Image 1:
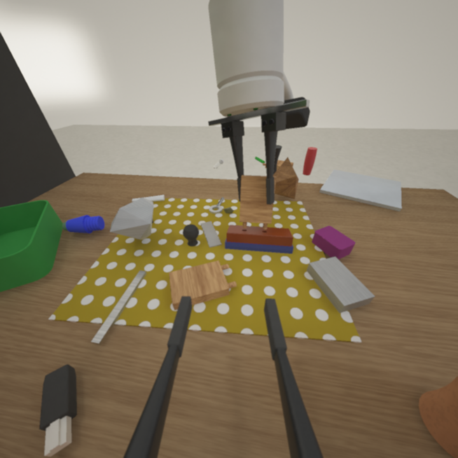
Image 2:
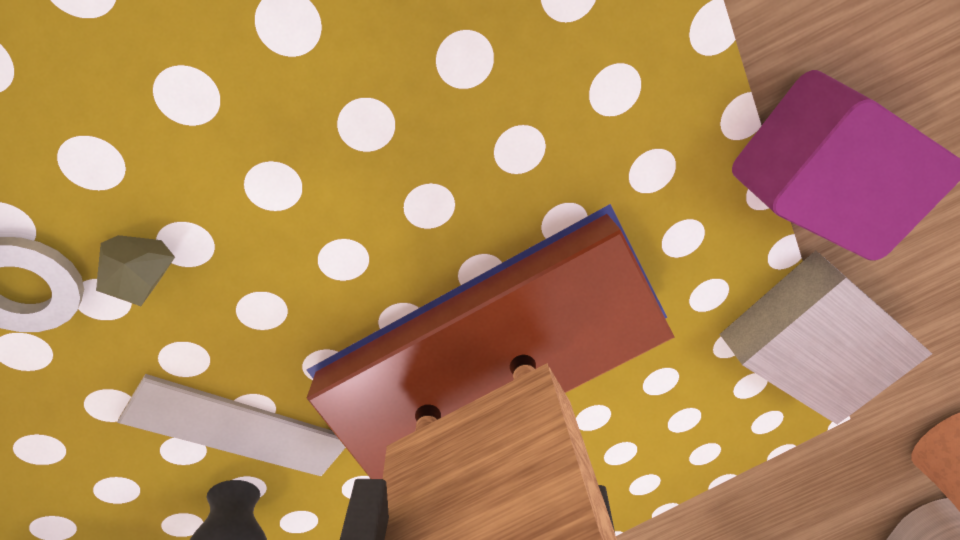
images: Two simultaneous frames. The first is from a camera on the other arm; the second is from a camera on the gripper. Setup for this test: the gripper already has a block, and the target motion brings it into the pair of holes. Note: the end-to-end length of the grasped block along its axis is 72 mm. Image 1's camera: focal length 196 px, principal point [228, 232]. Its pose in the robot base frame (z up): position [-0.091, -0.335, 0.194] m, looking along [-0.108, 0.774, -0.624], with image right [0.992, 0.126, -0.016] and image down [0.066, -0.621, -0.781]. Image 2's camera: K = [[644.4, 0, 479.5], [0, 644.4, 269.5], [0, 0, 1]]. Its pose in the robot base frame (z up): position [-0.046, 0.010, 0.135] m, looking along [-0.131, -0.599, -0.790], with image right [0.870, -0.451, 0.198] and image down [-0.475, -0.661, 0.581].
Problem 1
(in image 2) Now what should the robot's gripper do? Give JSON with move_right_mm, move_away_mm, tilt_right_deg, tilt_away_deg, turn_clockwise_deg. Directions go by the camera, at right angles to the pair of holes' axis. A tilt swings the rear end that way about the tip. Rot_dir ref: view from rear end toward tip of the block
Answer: {"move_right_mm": 0.0, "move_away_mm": 0.0, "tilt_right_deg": 0, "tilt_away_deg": 0, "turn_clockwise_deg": 0}
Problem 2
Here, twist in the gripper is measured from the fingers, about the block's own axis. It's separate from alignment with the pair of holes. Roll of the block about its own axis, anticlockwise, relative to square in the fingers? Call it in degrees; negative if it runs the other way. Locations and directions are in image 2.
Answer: +31
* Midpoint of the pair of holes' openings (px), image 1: [254, 231]
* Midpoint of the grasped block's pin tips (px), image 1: [254, 228]
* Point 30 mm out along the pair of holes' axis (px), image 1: [256, 210]
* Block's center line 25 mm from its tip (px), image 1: [255, 211]
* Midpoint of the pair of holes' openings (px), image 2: [474, 391]
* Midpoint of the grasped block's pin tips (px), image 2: [475, 399]
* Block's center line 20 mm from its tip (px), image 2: [480, 447]
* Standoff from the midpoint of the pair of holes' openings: 4.0 mm
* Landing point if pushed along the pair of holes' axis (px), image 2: [474, 391]
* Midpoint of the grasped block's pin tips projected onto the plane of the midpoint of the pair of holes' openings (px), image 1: [254, 231]
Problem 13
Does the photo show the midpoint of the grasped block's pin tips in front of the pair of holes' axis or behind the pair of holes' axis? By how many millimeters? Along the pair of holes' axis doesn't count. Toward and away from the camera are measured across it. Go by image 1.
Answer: 0.0 mm
